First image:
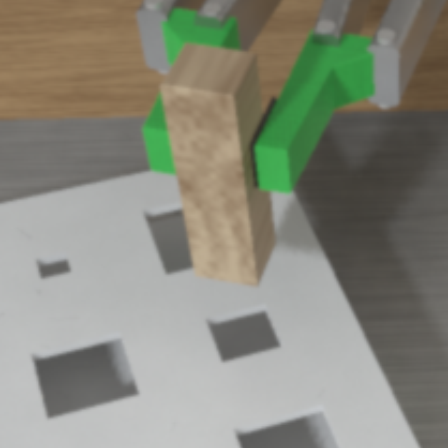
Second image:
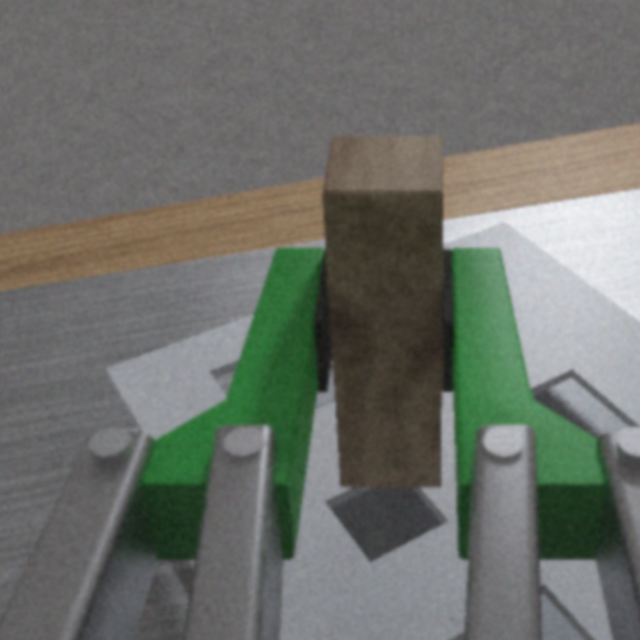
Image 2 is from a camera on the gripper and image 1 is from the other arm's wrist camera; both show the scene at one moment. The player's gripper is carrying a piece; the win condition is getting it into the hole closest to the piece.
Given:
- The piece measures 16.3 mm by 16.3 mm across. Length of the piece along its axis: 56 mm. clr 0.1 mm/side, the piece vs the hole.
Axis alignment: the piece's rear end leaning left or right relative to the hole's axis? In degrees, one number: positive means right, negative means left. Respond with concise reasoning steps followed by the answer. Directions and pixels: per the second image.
Bottom at [392, 452]
50 mm back along its center line: [386, 196]
If it were straight, that would be at [386, 196]
The difference has a component of 0.0 px left
At about 7.02 px/mm, that's 0.0 / 7.02 = 0.0 mm
Its rear end leans asin(0.0 / 50) = 0° that way
So: 0
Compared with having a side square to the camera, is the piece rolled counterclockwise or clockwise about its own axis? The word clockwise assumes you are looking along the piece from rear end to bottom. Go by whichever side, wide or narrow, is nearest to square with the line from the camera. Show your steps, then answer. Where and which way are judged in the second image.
Across its bottom, its midline runs from [346, 452] to [438, 452]
Square to the camera, that would run from [346, 454] to [438, 451]
So it's rolled about 3° clockwise
So: Clockwise
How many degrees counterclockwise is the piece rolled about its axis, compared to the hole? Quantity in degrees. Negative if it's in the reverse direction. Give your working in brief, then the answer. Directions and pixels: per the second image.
Across its bottom, its midline runs from [346, 452] to [438, 452]
Matched to the hole, that would run from [352, 471] to [430, 434]
So it's rolled about 33° clockwise
So: -33
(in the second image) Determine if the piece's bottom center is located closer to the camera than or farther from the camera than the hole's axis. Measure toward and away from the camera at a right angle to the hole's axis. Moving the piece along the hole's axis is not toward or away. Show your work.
The second image: bottom at [392, 452], hole at [386, 511]
The first image: bottom at [236, 260], hole at [244, 332]
Let g be the gap along the axis, d the offset away from the second image's camera, and s the offset to the right in the second image
s ≈ 1.4 mm
In the second image it looks 9.3 mm out along the axis: 0.67 g + 0.74 d = 9.3
In the first image it looks 18.2 mm out along the axis: 0.69 g - 0.68 d + 0.25 s = 18.2
Solving: g = 20.2 mm, d = -5.7 mm
So: Closer
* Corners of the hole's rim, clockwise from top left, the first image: [205, 319], [264, 303], [283, 346], [222, 362]
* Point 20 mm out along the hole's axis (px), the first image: [236, 277]
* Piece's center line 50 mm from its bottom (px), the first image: [212, 91]
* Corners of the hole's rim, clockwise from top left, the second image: [324, 501], [400, 464], [449, 521], [370, 562]
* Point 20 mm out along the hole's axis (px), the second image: [383, 429]
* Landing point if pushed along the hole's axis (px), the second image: [394, 536]
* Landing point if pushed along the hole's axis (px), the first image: [244, 316]
